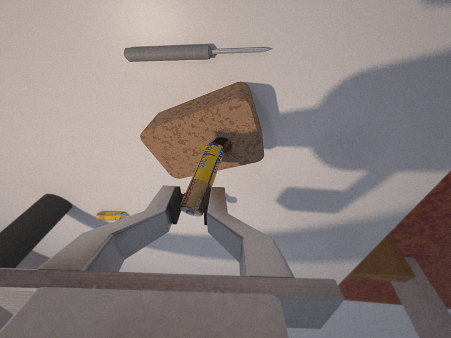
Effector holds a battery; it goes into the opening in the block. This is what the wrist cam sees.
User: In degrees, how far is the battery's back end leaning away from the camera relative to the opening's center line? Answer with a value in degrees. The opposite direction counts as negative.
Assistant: +12.9
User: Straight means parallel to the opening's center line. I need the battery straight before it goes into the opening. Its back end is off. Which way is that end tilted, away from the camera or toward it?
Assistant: Away from the camera.
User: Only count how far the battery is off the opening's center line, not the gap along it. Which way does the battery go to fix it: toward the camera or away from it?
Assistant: Away from the camera, 3.0 mm.
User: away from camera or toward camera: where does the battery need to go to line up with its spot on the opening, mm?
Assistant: away from camera, 3.0 mm
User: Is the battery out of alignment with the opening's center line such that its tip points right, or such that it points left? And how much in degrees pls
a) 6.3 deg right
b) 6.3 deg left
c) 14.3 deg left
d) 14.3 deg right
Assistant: a
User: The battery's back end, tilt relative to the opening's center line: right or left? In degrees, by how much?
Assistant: Left, 6.3 deg
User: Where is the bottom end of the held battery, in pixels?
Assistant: (215, 148)
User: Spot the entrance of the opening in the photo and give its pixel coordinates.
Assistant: (221, 146)
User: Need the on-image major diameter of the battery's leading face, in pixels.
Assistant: 19 px
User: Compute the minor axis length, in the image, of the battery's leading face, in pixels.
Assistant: 12 px
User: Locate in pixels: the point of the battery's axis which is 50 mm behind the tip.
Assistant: (190, 211)
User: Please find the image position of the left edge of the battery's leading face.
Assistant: (205, 145)
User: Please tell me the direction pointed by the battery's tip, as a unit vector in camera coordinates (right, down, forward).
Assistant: [0.25, -0.80, 0.55]
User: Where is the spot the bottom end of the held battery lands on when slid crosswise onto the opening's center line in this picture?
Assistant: (220, 153)
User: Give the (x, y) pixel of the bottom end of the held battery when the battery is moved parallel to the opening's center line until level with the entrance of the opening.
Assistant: (216, 142)
